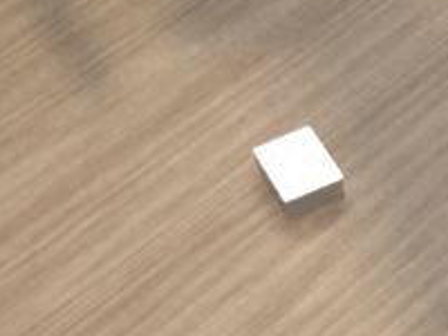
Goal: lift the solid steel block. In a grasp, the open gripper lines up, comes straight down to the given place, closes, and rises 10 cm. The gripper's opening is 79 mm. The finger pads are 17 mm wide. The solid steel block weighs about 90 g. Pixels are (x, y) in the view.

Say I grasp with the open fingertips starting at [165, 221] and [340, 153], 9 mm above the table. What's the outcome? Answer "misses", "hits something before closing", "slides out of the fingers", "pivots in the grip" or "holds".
holds
